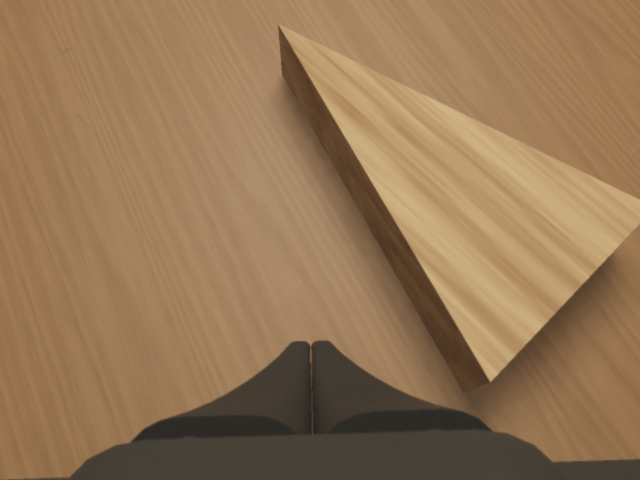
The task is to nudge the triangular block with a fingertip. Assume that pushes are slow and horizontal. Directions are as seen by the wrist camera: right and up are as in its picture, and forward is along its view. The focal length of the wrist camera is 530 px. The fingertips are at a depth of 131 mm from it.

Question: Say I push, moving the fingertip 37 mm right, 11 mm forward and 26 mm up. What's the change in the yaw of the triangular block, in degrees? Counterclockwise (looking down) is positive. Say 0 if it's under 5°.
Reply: 19

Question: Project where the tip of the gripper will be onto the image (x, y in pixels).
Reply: (449, 244)

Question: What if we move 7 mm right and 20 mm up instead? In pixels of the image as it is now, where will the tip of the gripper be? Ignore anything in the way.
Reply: (340, 268)
